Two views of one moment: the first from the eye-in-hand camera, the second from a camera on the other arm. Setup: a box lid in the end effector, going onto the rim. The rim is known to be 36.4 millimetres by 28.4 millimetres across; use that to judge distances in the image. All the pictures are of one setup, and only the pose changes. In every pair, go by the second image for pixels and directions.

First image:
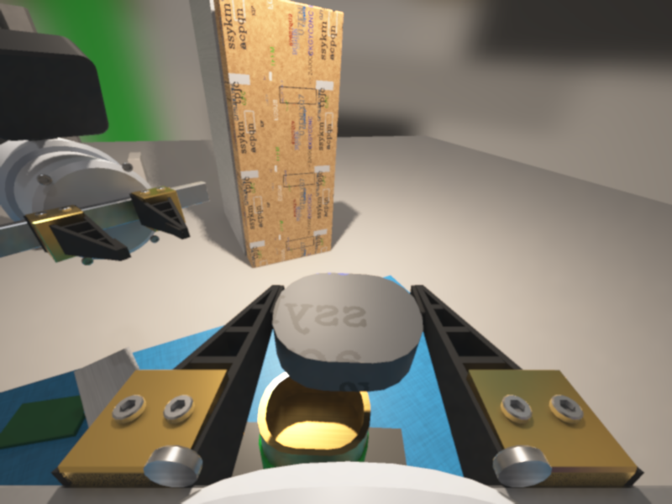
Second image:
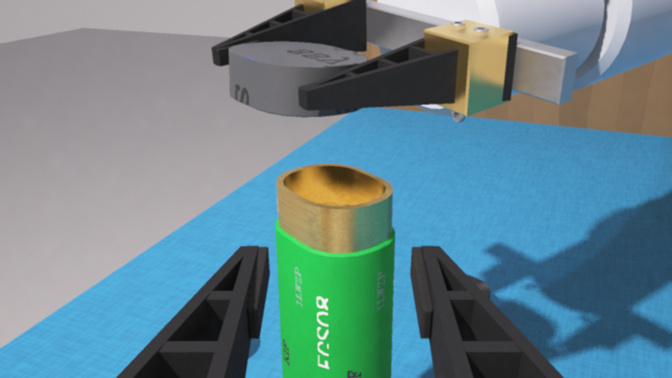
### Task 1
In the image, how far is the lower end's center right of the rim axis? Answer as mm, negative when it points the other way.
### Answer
-10.1
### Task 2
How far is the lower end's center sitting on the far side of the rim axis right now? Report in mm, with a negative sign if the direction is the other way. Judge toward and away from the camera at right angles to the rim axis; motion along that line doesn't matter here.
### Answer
+2.7
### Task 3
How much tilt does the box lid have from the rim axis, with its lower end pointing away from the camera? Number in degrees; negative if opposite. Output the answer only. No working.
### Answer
-1
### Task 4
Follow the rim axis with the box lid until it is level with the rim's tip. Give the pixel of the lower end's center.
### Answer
[299, 181]
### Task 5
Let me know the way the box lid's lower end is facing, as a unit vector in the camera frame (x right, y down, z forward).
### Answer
[-0.04, 0.93, 0.36]

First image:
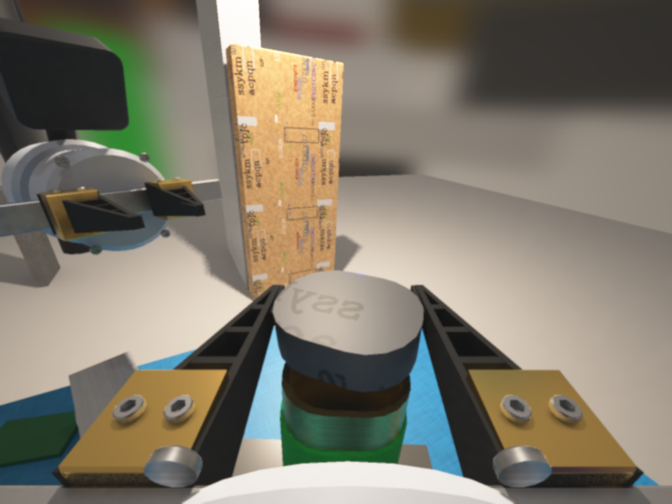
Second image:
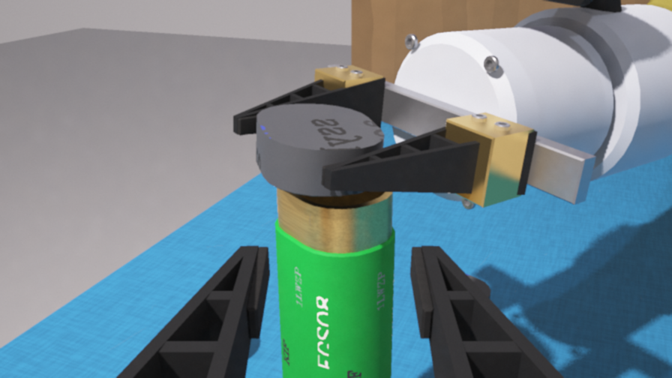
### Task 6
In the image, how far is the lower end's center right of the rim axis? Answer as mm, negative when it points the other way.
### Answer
-4.9
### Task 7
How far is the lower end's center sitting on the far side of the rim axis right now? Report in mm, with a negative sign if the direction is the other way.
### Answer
-3.6
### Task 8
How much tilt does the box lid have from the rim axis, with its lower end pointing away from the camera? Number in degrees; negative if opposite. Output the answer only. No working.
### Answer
+1
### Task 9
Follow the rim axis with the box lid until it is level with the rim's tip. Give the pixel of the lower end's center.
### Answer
[317, 189]
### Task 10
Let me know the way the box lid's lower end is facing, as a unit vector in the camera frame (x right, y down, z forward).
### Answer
[-0.07, 0.92, 0.39]

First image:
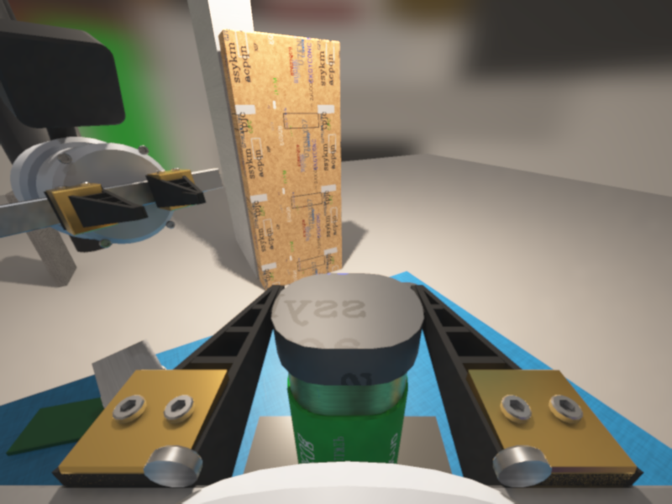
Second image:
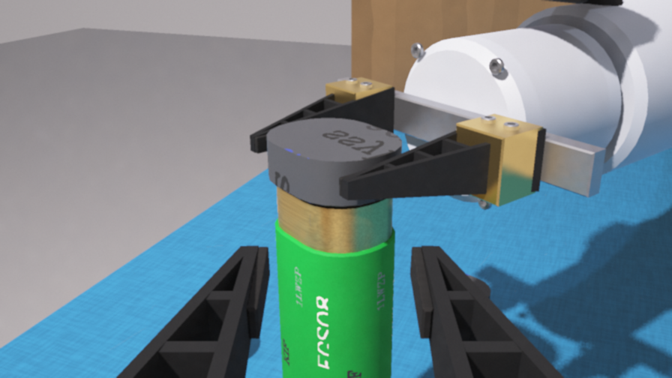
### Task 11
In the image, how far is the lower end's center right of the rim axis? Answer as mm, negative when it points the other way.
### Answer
0.0
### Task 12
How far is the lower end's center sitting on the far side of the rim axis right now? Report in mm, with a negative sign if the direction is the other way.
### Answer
0.0
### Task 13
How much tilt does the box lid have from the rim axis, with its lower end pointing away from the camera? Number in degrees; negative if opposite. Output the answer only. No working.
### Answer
0
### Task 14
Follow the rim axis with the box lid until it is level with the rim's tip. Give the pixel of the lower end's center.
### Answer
[333, 184]
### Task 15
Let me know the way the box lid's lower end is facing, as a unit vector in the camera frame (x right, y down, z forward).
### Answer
[0.01, 0.93, 0.37]
